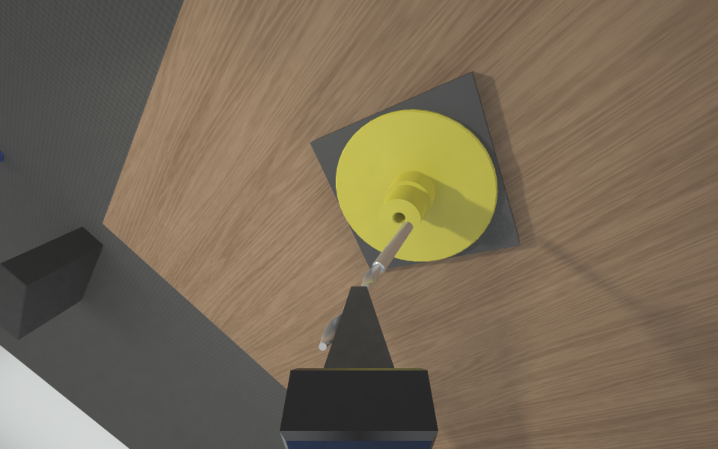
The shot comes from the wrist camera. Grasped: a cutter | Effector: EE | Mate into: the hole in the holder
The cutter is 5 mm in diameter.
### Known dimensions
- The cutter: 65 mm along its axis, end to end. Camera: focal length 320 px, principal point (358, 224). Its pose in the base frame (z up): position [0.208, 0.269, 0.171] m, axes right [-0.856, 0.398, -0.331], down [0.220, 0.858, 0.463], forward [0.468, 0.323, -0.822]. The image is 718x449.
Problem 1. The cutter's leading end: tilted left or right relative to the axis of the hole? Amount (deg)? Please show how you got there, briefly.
Leading end at (408, 225)
50 mm back along its center line: (349, 308)
If it were straight, that would be at (373, 303)
The difference has a component of 20.1 px left
At about 3.26 px/mm, that's 20.1 / 3.26 = 6.2 mm
Its back end leans asin(6.2 / 50) = 7° that way, so its leading end points right
Final answer: 7° right
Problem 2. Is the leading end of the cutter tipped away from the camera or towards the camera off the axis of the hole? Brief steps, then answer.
If it were straight, the cutter would be seen about 31° from end-on
It's seen about 40° from end-on
Its back end leans 40 - 31 = 9° away from the camera, so its leading end points towards the camera
Final answer: Towards
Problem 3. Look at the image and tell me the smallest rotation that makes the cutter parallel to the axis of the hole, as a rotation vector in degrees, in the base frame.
[2, -11, 0]
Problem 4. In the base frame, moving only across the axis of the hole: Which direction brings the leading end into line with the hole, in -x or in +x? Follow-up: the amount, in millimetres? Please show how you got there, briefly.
Move right ≈ -4.8 mm, along [-0.73, 0.68, 0.00]
Move away from the camera ≈ 2.9 mm, along [0.68, 0.73, 0.00]
x: -4.8 × -0.73 + 2.9 × 0.68 = 5.5 mm
Final answer: 5.5 mm +x
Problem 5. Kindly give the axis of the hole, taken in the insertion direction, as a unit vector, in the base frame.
[0.00, 0.00, -1.00]
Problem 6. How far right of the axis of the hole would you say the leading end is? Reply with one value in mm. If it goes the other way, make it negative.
+4.8
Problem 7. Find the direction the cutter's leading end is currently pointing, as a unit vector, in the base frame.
[-0.20, -0.03, -0.98]
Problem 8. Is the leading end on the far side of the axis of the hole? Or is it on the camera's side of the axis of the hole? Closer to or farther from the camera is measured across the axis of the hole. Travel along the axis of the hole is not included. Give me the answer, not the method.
Camera's side
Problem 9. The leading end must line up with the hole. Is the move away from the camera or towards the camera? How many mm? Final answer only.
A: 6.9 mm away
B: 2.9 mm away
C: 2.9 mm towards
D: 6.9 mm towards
B
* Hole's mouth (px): (399, 218)
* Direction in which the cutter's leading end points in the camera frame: [0.48, -0.52, 0.70]
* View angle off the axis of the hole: 30°
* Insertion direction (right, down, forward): [0.33, -0.46, 0.82]
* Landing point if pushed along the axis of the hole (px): (411, 218)
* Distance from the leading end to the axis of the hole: 5.6 mm
